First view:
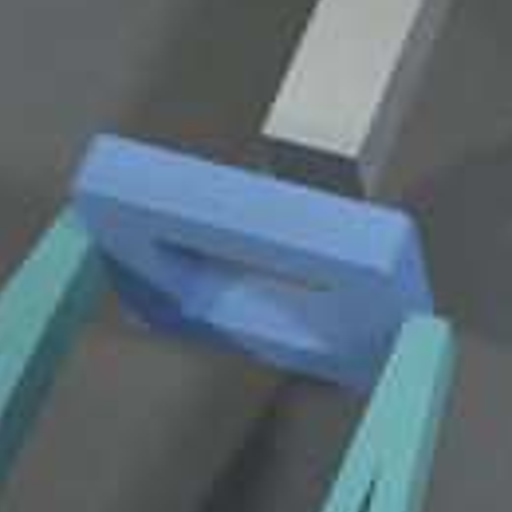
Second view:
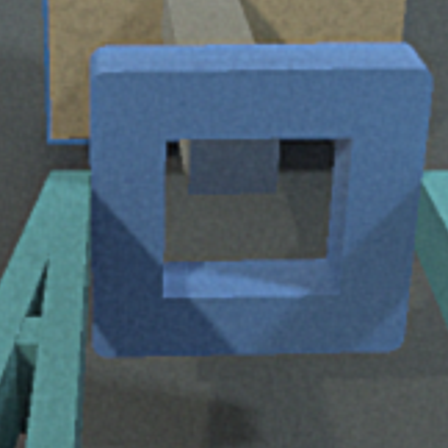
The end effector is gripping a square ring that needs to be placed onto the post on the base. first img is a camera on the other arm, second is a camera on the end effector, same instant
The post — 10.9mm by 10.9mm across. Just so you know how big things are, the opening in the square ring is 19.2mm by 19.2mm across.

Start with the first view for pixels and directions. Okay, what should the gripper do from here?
It's lined up and straight, so guide it straight on.
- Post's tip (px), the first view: (315, 169)
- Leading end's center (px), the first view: (276, 245)
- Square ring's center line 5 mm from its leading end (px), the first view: (258, 287)
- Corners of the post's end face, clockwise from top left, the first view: (261, 133), (355, 158), (367, 204), (275, 179)
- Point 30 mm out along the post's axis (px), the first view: (208, 420)
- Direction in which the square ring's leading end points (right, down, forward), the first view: [0.27, -0.80, 0.54]
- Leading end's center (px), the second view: (246, 187)
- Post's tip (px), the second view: (234, 154)
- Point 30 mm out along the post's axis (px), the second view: (275, 312)
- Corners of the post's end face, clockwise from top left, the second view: (190, 115), (281, 113), (276, 193), (188, 194)
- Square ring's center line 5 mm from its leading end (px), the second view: (253, 211)
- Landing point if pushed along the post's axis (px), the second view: (234, 141)
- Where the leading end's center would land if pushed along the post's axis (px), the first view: (312, 161)
